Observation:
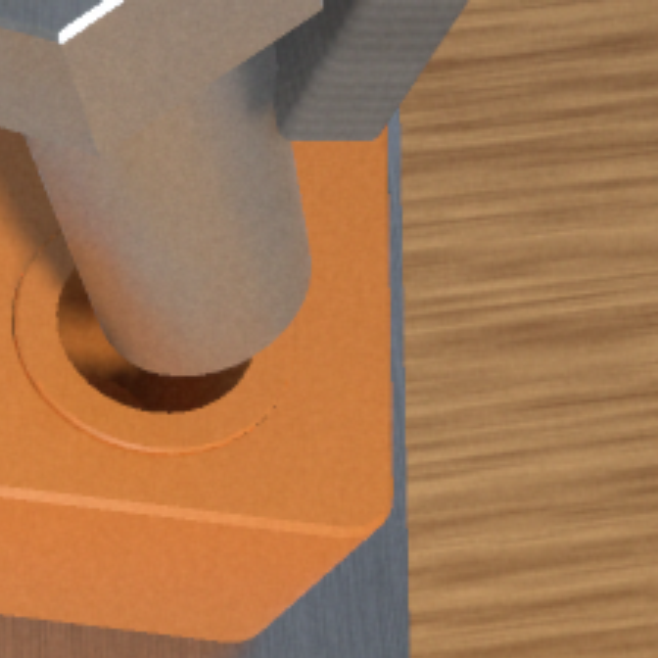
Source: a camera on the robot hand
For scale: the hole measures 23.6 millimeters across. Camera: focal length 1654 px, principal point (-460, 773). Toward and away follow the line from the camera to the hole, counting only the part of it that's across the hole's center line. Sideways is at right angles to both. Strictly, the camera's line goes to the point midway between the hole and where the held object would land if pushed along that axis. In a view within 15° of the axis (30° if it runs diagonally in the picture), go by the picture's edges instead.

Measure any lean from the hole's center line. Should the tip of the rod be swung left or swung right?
It should be swung left.

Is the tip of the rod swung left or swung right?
It's swung right.

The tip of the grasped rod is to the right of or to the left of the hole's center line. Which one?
Right

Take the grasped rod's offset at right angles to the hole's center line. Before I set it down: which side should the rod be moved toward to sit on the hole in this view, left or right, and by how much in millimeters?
Left, 2 millimeters

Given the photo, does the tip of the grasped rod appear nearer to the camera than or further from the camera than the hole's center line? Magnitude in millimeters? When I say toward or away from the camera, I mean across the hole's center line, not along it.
Nearer, 1 mm

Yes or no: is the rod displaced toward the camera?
Yes
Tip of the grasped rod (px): (200, 283)
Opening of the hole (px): (156, 324)
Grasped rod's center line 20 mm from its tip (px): (171, 182)
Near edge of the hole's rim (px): (107, 397)
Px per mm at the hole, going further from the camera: 7.3
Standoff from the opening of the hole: 12 mm
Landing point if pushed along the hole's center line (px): (163, 339)
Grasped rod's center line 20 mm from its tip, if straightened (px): (277, 169)
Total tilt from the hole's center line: 29 degrees
